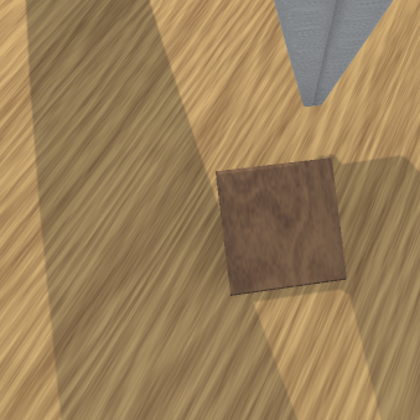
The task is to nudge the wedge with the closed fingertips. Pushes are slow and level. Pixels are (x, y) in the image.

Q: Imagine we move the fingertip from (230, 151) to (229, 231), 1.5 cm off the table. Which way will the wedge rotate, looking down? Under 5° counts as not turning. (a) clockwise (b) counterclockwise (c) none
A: b

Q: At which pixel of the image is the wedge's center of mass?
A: (278, 215)

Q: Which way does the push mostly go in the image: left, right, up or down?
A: down
